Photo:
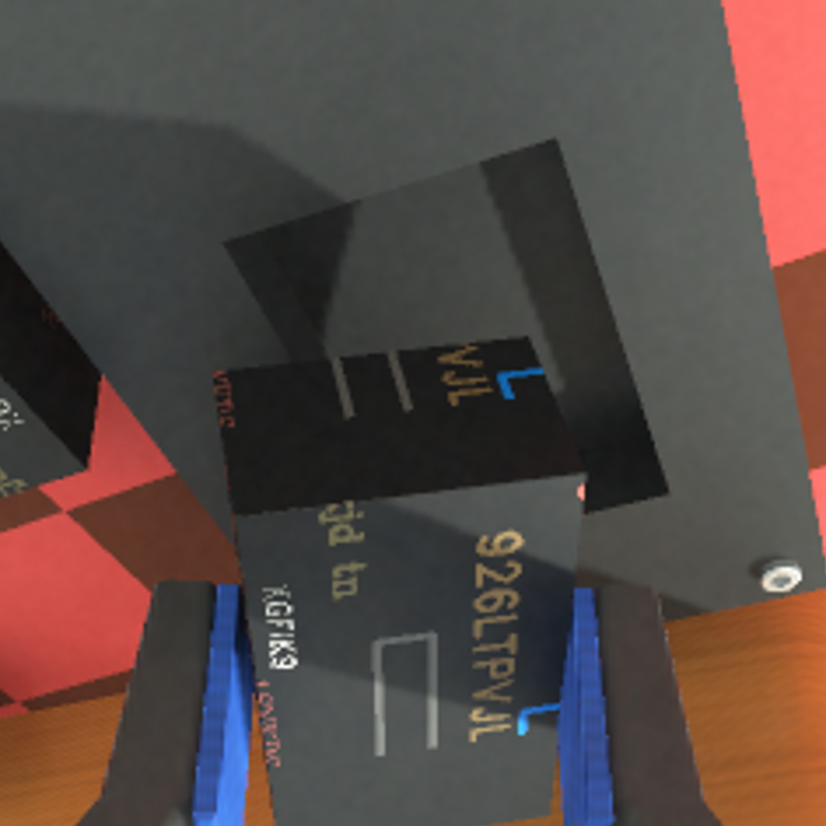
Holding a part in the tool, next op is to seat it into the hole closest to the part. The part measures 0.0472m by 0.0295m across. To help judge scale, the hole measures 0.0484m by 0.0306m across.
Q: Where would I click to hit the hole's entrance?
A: (470, 381)
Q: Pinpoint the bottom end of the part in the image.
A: (379, 545)
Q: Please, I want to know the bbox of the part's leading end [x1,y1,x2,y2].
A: [212, 335, 528, 714]
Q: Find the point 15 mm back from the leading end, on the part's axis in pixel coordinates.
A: (404, 647)
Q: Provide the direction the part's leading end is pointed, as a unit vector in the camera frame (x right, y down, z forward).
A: [-0.18, -0.72, 0.66]
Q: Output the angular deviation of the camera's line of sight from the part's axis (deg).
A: 43
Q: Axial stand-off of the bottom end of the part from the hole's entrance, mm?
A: 8.9 mm
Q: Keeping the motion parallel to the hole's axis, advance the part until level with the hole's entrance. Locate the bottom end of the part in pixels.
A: (378, 479)
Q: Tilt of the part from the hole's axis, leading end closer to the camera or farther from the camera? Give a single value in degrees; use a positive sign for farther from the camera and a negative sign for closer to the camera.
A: 10
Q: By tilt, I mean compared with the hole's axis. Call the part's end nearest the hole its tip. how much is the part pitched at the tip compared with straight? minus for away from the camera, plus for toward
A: -10°
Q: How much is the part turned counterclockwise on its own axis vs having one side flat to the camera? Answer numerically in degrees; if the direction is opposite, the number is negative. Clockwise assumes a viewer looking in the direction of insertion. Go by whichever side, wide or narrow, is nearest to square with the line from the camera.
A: -9
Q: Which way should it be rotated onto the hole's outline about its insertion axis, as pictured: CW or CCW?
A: CCW
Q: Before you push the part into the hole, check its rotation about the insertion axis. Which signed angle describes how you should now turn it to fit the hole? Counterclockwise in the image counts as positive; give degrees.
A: +20°
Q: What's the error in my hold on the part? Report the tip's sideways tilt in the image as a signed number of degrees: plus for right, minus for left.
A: -10°
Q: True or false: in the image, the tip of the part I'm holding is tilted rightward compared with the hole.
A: False
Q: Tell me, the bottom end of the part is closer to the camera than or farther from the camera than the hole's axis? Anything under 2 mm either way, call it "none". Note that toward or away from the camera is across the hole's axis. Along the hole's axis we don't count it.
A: Farther
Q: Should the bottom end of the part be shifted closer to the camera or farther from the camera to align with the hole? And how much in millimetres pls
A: 14.3 mm closer
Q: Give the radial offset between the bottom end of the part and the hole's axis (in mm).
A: 17.3
